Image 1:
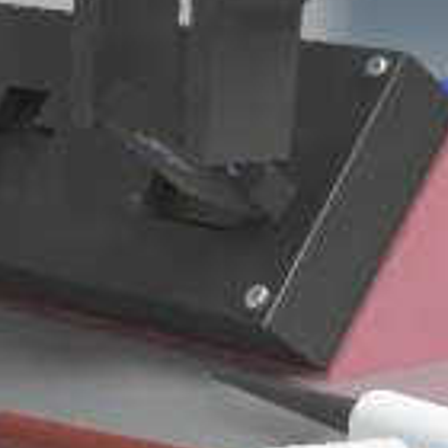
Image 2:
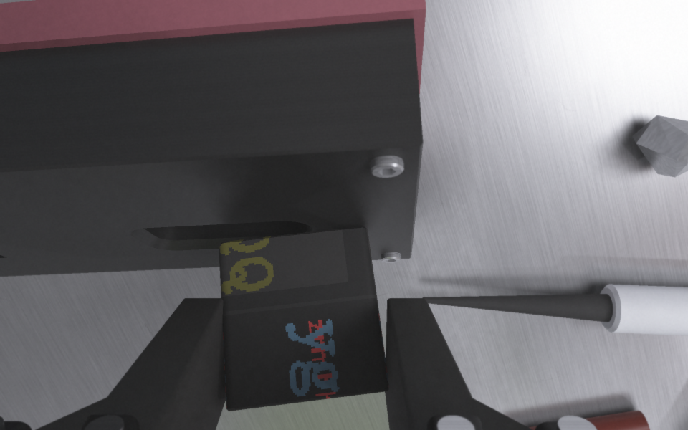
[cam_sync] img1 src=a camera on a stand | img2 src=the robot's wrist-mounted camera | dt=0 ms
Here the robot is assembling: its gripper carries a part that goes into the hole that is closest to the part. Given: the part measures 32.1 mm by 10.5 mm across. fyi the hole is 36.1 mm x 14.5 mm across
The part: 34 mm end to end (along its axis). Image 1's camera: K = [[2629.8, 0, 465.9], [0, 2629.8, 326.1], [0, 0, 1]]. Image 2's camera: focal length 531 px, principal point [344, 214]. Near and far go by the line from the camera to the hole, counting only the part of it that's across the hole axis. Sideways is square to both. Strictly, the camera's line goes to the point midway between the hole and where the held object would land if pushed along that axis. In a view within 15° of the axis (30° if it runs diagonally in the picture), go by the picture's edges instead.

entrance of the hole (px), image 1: [196, 187]
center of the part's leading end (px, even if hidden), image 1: [239, 189]
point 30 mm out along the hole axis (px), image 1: [110, 116]
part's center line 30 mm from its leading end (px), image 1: [161, 121]
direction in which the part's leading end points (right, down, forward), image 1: [0.49, 0.44, 0.75]
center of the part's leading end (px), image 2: [294, 239]
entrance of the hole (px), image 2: [226, 237]
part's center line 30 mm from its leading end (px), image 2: [307, 381]
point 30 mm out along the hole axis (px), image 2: [219, 375]
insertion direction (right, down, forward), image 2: [-0.02, -0.95, 0.32]
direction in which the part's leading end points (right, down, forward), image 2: [-0.12, -0.94, 0.31]
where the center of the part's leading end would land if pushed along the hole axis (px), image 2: [294, 232]
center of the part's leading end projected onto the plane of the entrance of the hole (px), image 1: [244, 192]

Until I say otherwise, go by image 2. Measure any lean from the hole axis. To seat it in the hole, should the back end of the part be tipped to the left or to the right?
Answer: left

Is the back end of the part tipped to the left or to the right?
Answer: right

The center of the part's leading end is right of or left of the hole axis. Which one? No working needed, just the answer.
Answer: right

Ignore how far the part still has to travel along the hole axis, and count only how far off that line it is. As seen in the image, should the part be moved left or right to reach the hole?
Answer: Left

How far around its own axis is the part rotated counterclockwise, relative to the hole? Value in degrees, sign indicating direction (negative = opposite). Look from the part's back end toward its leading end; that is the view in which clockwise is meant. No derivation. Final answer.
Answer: -6

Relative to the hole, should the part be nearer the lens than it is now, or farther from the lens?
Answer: Farther
